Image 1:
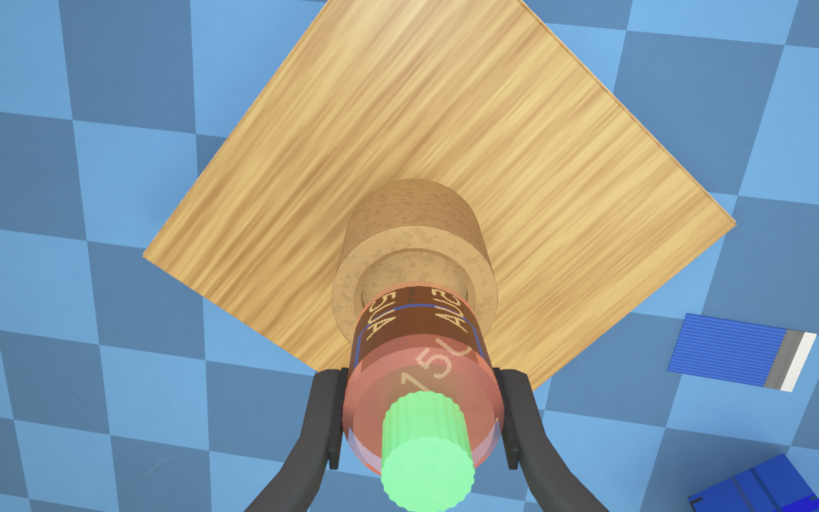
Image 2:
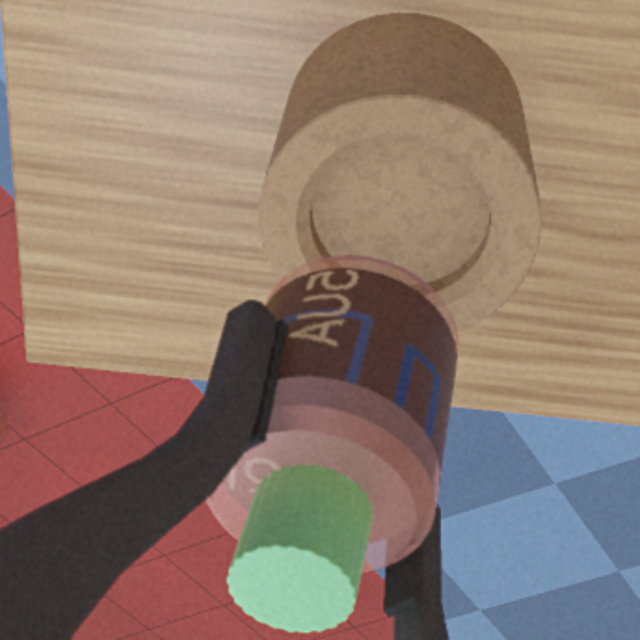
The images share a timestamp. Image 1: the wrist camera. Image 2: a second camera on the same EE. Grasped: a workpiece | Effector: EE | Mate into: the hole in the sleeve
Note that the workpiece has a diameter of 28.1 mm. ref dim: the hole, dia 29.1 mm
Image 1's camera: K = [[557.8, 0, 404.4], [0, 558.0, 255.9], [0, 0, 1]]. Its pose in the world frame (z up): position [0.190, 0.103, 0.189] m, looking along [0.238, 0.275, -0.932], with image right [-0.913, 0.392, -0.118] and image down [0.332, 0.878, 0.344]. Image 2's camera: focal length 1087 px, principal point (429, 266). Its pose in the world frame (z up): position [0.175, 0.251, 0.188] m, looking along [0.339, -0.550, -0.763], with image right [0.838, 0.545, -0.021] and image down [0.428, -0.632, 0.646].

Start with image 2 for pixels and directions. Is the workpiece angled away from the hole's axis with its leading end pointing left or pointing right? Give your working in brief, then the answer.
Leading end at (361, 329)
30 mm back along its center line: (320, 483)
If it were straight, that would be at (348, 474)
The difference has a component of 27.7 px left
At about 8.44 px/mm, that's 27.7 / 8.44 = 3.3 mm
Its back end leans asin(3.3 / 30) = 6° that way, so its leading end points right
Final answer: Right
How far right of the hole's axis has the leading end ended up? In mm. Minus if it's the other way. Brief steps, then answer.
Leading end at (361, 329), hole at (400, 228)
Gap along the axis ≈ 23.6 mm
Pushed straight in, it lands at (369, 245)
Its miss has a component of 29.0 px left
Scale that way ≈ 6.27 px/mm
Offset = 29.0 / 6.27 = 4.6 mm
Final answer: -4.6
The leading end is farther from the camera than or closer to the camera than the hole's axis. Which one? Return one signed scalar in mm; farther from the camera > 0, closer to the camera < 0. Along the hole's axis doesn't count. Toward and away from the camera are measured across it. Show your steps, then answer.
Image 2: leading end at (361, 329), hole at (400, 228)
Image 1: leading end at (416, 335), hole at (414, 303)
Let g be the gap along the axis, d the offset away from image 2's camera, and s the offset to the right in image 2
s ≈ -4.6 mm
In image 2 it looks 14.6 mm out along the axis: 0.49 g + 0.87 d + 0.02 s = 14.6
In image 1 it looks 7.2 mm out along the axis: 0.51 g - 0.55 d + 0.66 s = 7.2
Solving: g = 23.8 mm, d = 3.5 mm
Final answer: 3.5
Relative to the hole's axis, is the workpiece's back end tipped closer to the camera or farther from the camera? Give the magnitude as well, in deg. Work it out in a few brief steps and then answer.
If it were straight, the workpiece would be seen about 35° from end-on
It's seen about 39° from end-on
Its back end leans 39 - 35 = 4° farther from the camera, so its leading end points closer to the camera
Final answer: 4° farther
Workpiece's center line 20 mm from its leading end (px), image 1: (420, 382)
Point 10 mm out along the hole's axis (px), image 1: (415, 323)
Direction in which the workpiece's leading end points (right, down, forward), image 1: [-0.02, -0.32, 0.95]
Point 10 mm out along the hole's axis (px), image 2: (398, 260)
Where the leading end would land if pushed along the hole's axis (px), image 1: (415, 284)
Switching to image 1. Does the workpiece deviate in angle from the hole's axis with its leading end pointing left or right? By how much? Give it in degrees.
1° left
